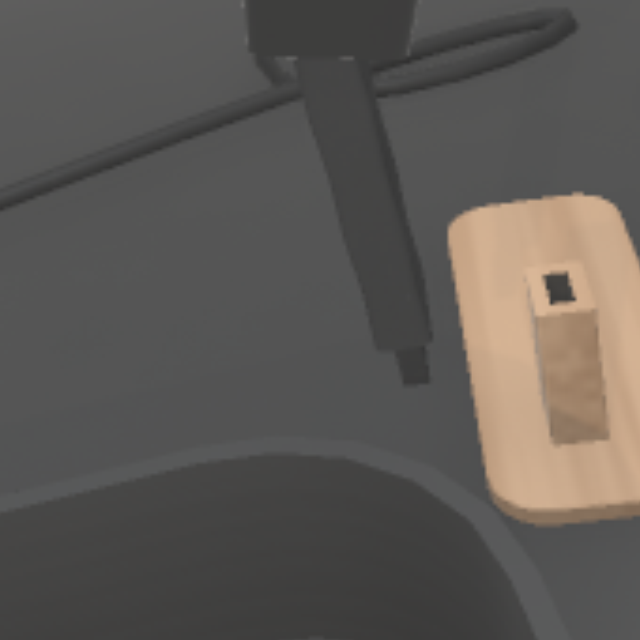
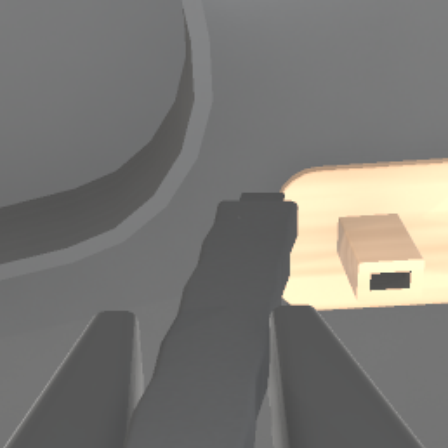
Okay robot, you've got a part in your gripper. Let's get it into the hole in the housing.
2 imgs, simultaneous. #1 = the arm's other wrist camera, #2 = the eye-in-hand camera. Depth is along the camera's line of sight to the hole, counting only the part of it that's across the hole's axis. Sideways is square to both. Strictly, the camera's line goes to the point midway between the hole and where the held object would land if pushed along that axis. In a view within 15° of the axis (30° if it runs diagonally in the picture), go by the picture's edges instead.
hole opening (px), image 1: x=559, y=287
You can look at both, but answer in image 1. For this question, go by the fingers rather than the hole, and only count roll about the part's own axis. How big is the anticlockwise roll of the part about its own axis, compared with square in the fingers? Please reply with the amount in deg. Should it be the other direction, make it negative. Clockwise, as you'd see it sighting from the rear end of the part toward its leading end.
0
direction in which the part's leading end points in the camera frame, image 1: [0.26, 0.79, 0.55]
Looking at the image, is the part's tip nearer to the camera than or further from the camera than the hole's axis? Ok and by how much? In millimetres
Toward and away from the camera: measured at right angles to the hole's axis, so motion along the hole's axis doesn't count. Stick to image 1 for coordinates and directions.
nearer, 21.3 mm
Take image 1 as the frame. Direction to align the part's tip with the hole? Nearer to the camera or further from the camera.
further
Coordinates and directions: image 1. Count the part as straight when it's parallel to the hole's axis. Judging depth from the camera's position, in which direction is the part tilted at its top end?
Toward the camera's position
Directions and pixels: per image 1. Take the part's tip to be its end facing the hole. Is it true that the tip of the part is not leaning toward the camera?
Yes
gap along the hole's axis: 7.3 mm
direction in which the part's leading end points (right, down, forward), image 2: [0.23, -0.48, 0.85]
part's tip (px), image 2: x=263, y=201
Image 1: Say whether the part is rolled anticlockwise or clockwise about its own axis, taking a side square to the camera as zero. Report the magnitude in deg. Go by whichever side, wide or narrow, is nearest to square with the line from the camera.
Hard to tell from this view: somewhere between 19° clockwise and 11° anticlockwise. A closer look or another angle would help.
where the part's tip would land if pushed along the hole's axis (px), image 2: x=257, y=183
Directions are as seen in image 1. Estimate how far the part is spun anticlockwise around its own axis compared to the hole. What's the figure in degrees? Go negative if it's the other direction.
0
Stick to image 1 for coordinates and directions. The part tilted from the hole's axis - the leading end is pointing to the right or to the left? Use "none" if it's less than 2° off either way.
right
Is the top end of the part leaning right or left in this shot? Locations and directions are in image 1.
Left.
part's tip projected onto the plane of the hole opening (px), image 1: x=424, y=419
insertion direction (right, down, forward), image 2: [0.03, -0.53, 0.85]
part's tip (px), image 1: x=415, y=363
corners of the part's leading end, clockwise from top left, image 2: x=242, y=192, x=284, y=192, x=284, y=210, x=242, y=210
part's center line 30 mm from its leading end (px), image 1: x=355, y=146
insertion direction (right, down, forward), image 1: [0.19, 0.90, 0.39]
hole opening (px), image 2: x=390, y=280
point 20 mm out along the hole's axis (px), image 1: x=541, y=139
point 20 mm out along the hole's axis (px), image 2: x=419, y=341
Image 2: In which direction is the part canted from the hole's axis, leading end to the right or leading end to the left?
right
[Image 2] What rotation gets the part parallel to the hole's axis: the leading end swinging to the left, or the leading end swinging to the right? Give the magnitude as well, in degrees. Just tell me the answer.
left, 9°
